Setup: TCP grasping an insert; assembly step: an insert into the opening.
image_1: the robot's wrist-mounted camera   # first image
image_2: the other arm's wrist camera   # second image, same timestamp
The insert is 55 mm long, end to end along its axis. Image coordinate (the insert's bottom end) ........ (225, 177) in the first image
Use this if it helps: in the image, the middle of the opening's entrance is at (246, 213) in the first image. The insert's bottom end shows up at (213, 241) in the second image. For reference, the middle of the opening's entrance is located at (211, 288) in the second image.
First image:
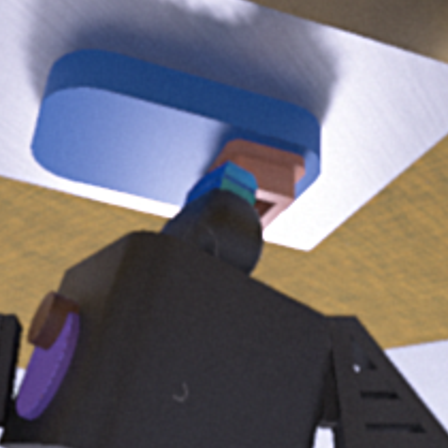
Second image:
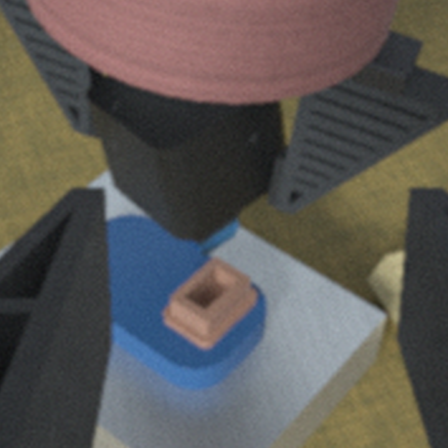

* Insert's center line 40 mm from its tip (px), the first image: (165, 385)
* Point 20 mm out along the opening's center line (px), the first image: (242, 304)
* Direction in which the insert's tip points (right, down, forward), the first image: [0.27, -0.81, 0.51]
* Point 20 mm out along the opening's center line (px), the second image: (212, 239)
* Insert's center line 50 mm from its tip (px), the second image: (184, 102)
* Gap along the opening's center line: 1 mm
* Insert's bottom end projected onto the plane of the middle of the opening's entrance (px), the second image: (213, 244)
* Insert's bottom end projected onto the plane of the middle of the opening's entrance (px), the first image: (225, 172)

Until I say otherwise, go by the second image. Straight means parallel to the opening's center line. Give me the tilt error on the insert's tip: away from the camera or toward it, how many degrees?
Toward the camera, 2°

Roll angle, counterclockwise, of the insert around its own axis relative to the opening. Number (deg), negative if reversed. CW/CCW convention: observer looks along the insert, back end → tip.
-12

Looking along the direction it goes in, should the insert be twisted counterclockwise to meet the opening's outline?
Yes.

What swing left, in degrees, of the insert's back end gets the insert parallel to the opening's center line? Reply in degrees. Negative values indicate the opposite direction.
-10

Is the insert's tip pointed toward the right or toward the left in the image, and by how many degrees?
Toward the right, 10°

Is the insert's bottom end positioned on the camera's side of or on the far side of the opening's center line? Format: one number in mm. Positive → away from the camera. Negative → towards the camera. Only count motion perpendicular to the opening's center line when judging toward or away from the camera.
17

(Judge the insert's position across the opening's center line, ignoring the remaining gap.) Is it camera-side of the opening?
No.

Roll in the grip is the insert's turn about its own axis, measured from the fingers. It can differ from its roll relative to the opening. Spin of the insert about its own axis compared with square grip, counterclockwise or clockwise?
Clockwise
